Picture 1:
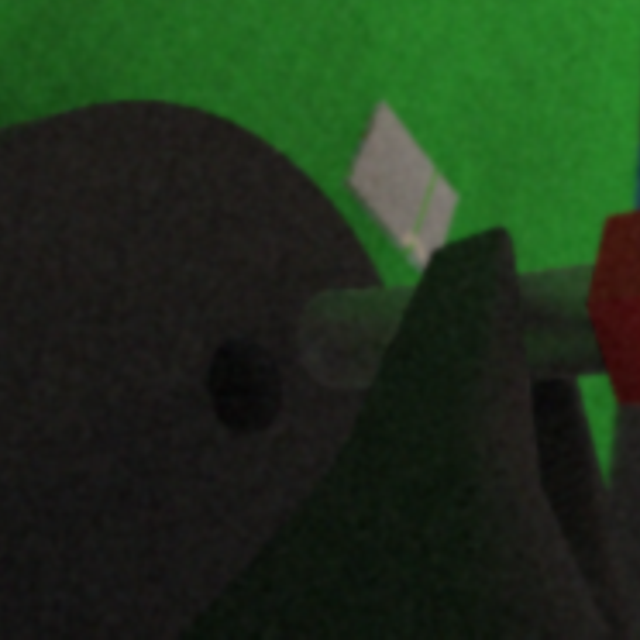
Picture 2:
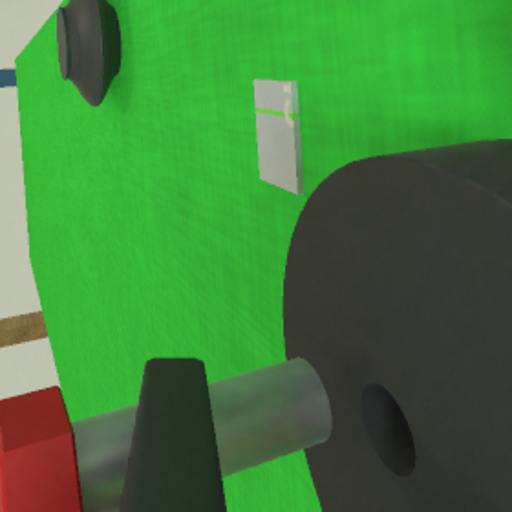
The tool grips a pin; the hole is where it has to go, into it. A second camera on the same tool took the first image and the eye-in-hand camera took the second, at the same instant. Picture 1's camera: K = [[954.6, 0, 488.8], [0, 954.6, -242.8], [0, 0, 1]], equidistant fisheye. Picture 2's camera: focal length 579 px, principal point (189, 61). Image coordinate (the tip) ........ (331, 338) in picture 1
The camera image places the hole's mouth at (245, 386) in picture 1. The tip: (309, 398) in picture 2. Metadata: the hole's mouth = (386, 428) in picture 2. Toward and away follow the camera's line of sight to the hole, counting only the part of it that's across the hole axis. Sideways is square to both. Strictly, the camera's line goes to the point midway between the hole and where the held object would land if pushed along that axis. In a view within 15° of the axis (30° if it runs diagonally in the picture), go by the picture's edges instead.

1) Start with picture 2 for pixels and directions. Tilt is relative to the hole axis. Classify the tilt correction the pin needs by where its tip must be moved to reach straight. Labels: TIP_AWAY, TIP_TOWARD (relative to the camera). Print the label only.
TIP_TOWARD
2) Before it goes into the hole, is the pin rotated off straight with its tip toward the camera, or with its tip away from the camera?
It's rotated with its tip away from the camera.
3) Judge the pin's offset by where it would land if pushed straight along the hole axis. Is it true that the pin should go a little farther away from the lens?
No
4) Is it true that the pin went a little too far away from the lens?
Yes
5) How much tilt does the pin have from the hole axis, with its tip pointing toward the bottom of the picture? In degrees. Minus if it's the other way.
-1
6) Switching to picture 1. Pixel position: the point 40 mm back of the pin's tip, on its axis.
(617, 316)
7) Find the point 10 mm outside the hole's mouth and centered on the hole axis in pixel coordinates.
(305, 385)
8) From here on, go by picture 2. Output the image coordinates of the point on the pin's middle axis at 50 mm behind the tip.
(11, 493)
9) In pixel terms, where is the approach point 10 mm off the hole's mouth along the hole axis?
(334, 445)
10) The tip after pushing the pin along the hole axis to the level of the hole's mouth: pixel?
(352, 385)
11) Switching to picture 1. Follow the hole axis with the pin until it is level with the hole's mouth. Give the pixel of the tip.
(279, 342)
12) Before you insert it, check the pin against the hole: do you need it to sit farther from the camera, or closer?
Closer
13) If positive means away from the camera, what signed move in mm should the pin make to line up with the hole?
-7.3 mm
